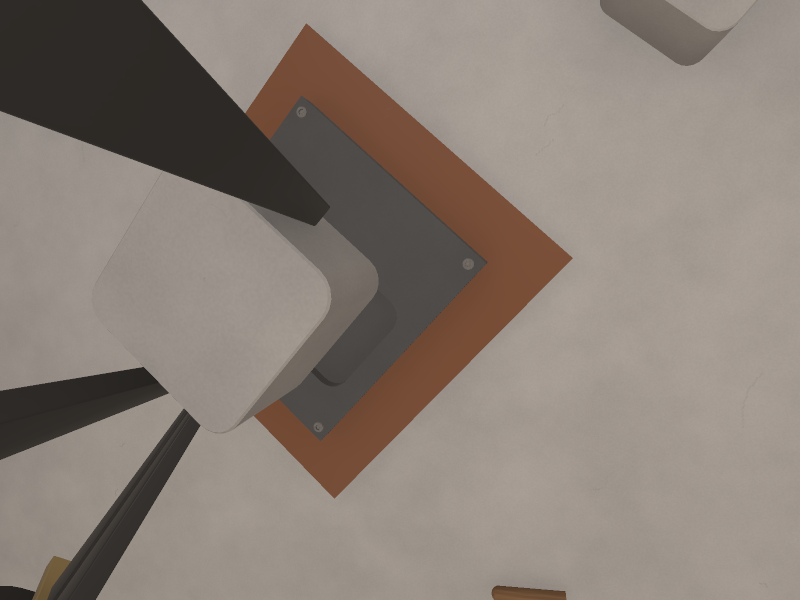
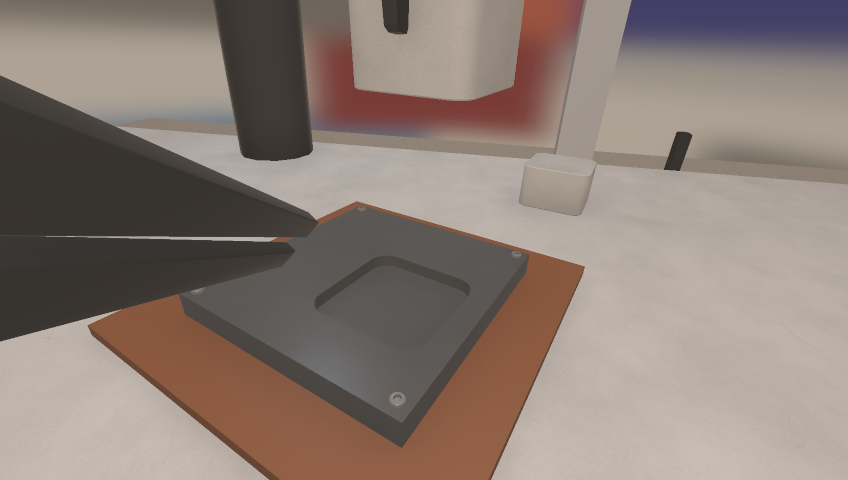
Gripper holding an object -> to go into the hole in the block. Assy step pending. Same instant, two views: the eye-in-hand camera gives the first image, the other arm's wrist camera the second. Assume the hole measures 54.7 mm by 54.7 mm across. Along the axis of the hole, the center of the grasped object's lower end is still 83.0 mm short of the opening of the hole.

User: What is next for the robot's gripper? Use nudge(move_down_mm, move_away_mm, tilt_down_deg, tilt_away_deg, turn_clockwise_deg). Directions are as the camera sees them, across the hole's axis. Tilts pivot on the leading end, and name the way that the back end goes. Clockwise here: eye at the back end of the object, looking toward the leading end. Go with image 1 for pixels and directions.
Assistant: nudge(16.9, 24.9, -1, -2, 1)
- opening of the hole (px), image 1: (328, 317)
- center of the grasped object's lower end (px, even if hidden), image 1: (275, 283)
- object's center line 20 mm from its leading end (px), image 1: (234, 292)
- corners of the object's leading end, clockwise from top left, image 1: (262, 163), (387, 278), (287, 396), (178, 288)
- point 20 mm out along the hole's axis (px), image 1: (310, 323)
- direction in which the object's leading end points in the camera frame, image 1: [0.27, -0.14, 0.95]
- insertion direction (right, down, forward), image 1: [0.25, -0.11, 0.96]
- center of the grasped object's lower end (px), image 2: (436, 86)
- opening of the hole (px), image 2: (395, 294)
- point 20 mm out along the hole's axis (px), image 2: (395, 255)
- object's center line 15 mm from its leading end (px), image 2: (438, 44)
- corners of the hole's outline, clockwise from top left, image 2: (304, 304), (382, 252), (477, 285), (414, 357)
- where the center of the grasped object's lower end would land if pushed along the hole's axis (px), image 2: (428, 264)
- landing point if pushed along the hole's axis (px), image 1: (365, 269)
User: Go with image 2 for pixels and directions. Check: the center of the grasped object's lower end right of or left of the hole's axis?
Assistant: right
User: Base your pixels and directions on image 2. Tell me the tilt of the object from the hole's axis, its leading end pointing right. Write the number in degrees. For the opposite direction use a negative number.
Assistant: 1
